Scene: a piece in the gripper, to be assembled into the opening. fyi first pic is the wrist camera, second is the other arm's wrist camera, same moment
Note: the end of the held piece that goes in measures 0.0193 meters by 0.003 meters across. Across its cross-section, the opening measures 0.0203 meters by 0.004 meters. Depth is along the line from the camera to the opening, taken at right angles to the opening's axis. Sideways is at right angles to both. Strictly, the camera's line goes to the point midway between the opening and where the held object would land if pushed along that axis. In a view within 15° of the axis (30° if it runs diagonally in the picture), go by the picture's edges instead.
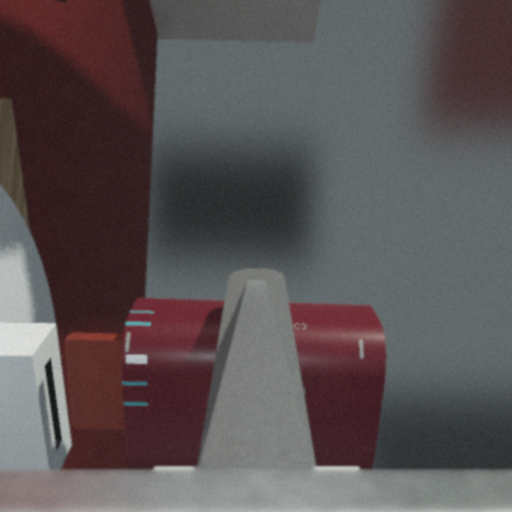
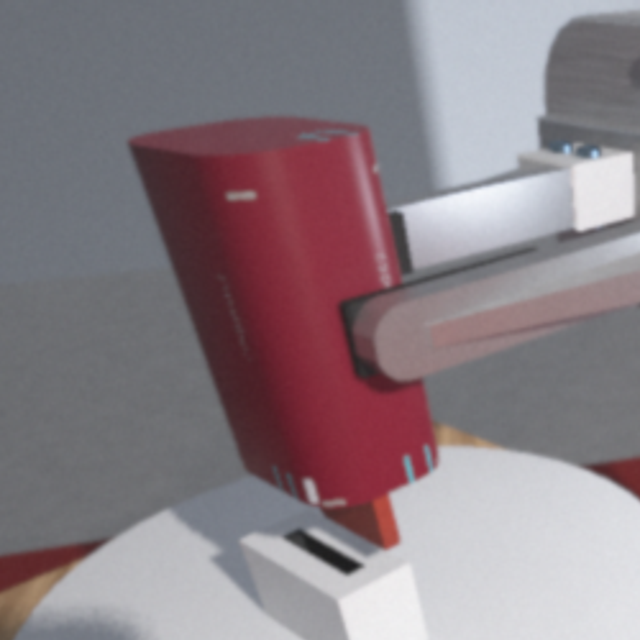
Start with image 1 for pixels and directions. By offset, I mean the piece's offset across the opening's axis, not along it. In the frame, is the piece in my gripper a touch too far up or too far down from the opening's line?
up
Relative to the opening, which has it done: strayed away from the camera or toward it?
toward
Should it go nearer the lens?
No
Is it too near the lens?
Yes
